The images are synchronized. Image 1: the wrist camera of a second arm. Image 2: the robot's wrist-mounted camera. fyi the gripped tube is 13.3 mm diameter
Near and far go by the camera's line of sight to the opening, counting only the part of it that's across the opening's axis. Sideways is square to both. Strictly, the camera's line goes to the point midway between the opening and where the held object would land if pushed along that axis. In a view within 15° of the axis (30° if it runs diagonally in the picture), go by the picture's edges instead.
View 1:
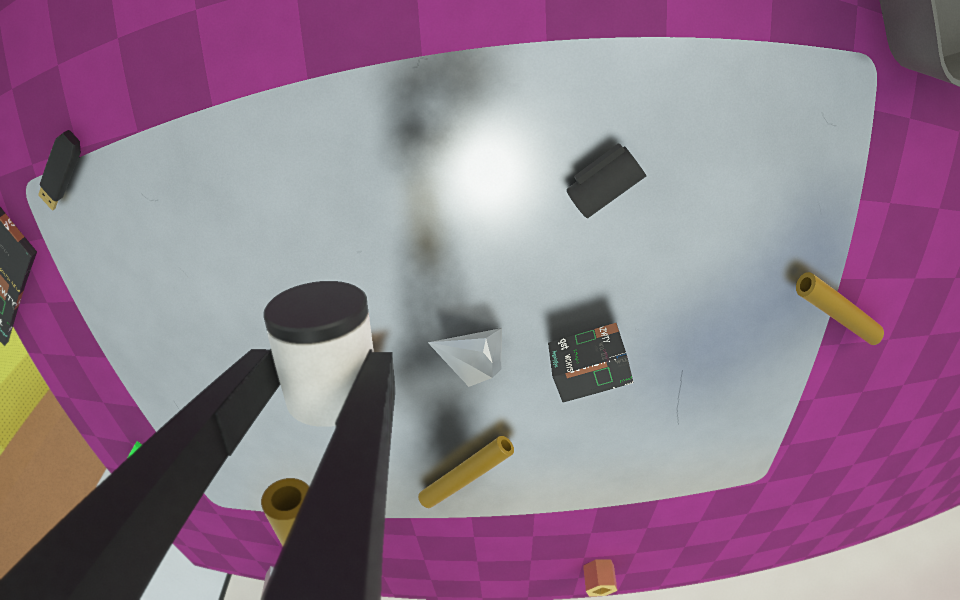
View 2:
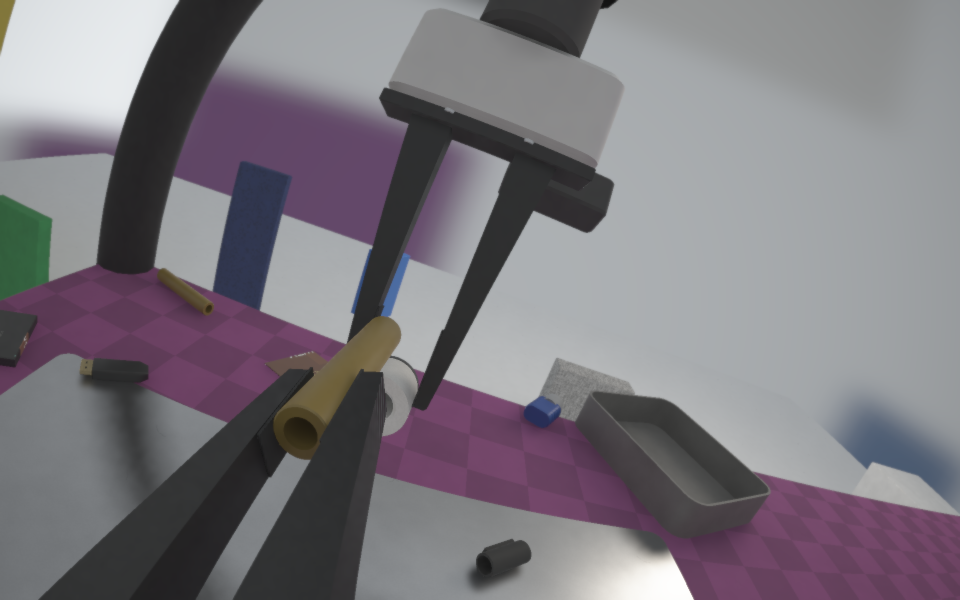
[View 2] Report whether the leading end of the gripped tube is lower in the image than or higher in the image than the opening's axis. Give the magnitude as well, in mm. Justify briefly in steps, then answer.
Tip at [383, 333], opening at [375, 406]
Gap along the axis ≈ 7.9 mm
Pushed straight in, it lands at [388, 329]
Its miss has a component of 77.7 px up in the image
Scale that way ≈ 2.47 px/mm
Offset = 77.7 / 2.47 = 31.5 mm
Answer: 31.5 mm higher

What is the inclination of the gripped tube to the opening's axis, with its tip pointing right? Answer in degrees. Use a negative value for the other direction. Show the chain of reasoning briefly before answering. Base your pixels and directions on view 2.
Tip at [383, 333]
50 mm back along its center line: [341, 383]
If it were straight, that would be at [343, 375]
The difference has a component of 2.0 px left
At about 3.56 px/mm, that's 2.0 / 3.56 = 0.6 mm
Its rear end leans asin(0.6 / 50) = 1° that way, so its tip points right
Answer: 1

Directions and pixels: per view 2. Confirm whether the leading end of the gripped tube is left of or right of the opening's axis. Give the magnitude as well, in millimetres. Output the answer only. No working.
6.5 mm right

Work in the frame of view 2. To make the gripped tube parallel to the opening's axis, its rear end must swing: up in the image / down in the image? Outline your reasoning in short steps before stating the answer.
Tip at [383, 333]
50 mm back along its center line: [341, 383]
If it were straight, that would be at [343, 375]
The difference has a component of 7.8 px down in the image
At about 3.58 px/mm, that's 7.8 / 3.58 = 2.2 mm
Its rear end leans asin(2.2 / 50) = 3° that way, so its tip points up in the image
Answer: Up
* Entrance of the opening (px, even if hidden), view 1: [332, 395]
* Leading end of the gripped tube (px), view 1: [286, 498]
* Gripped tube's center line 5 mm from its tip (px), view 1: [291, 510]
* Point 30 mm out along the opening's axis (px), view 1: [349, 468]
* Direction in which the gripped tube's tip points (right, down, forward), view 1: [-0.01, -0.87, -0.50]
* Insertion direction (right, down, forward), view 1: [0.00, -0.89, -0.46]
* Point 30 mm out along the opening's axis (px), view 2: [356, 437]
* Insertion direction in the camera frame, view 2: [0.02, -0.15, 0.99]
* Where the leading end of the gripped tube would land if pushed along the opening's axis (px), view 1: [277, 476]
